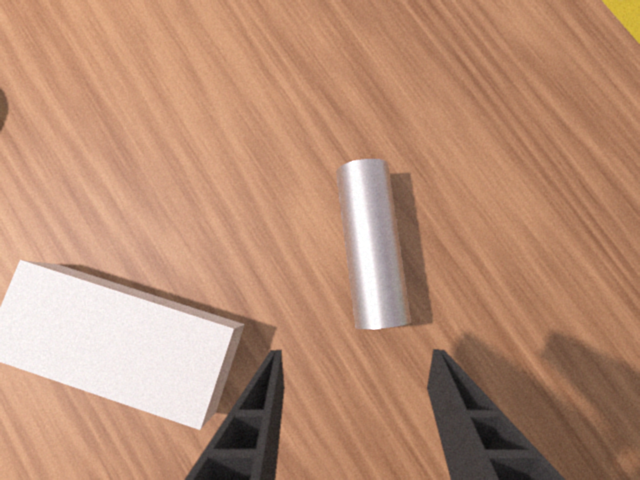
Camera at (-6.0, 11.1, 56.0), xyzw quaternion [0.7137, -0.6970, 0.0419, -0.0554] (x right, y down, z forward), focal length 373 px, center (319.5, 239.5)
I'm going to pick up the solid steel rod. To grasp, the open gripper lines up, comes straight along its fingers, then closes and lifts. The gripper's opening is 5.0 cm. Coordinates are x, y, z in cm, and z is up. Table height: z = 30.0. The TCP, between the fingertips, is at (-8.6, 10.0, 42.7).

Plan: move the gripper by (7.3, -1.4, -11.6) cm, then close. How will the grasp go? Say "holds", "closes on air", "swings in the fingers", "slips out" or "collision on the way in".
holds

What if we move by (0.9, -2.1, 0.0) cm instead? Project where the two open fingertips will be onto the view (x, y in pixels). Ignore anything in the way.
(345, 343) and (491, 343)

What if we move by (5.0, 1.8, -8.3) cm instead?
(272, 249) and (358, 249)
